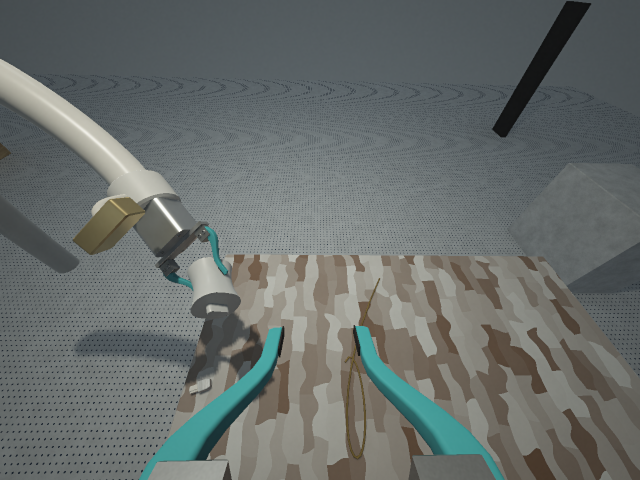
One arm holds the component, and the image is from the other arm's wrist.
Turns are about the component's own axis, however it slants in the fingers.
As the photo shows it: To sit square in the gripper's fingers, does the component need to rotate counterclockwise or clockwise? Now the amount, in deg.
11 degrees clockwise
